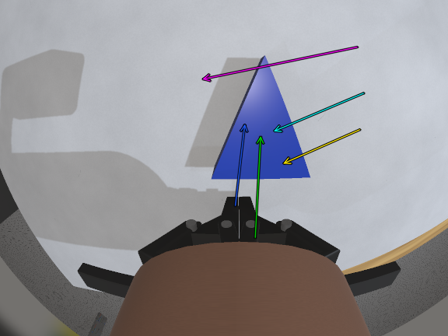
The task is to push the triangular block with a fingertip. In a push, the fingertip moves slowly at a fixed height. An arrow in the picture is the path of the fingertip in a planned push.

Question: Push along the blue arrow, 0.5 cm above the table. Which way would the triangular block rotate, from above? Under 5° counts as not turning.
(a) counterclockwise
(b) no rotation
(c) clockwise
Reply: c
